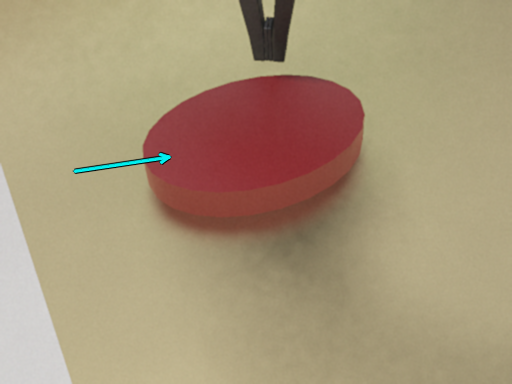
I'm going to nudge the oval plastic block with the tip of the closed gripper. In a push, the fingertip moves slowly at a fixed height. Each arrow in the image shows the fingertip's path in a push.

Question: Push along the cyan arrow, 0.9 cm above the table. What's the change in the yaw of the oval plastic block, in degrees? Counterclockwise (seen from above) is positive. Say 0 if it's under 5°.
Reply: 0

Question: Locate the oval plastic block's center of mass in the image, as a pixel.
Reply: (255, 142)
